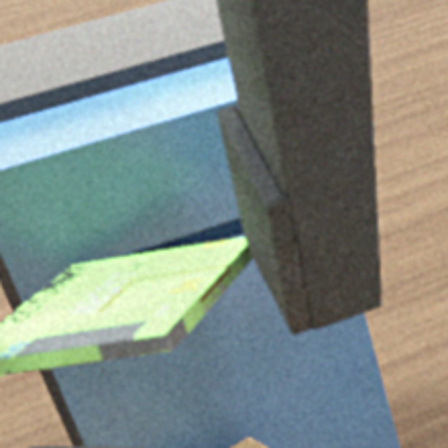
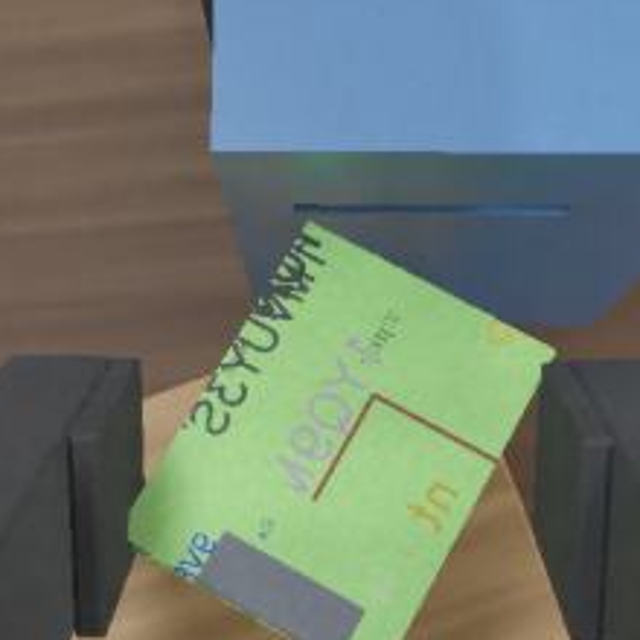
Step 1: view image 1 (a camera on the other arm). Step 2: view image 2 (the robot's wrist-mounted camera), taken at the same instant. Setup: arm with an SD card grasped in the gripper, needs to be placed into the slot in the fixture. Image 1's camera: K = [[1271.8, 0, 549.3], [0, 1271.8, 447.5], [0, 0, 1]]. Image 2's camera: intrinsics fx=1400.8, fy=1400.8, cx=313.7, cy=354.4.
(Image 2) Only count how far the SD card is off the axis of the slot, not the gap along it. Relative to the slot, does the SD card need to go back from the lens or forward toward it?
Back from the lens, 2.5 mm.

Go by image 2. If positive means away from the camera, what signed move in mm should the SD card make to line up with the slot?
+2.5 mm

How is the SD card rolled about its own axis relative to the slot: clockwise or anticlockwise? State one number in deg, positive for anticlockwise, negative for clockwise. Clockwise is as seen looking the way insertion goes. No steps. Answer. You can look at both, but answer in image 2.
0

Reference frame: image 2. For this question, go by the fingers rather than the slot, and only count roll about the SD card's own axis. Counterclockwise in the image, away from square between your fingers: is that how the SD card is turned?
No

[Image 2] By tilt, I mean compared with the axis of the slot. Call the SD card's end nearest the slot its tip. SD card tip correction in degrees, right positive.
-28

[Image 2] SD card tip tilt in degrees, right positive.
28

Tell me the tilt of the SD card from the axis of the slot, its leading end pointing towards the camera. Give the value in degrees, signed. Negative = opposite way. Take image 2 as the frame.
-12

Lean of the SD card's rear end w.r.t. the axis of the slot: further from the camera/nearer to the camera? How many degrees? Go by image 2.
nearer, 12°
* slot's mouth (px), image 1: [160, 254]
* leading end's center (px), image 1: [165, 258]
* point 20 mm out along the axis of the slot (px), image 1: [194, 313]
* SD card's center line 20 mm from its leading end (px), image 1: [104, 316]
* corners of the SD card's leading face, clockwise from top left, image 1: [73, 264], [254, 235], [259, 252], [78, 280]
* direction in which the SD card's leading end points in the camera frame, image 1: [0.07, -0.45, 0.89]
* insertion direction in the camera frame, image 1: [-0.44, -0.47, 0.77]
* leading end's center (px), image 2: [430, 287]
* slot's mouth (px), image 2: [430, 209]
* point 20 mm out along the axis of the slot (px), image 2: [430, 432]
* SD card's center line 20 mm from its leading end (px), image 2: [317, 484]
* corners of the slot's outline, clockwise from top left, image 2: [292, 204], [569, 206], [565, 214], [293, 212]
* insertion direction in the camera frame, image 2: [0.01, -0.99, 0.17]
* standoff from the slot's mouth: 7.7 mm
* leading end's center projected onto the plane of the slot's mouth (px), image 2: [430, 201]
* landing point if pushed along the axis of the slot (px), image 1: [153, 237]

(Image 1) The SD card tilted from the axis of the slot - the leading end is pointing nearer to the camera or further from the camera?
further

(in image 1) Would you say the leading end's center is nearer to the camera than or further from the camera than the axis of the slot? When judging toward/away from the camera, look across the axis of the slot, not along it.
nearer
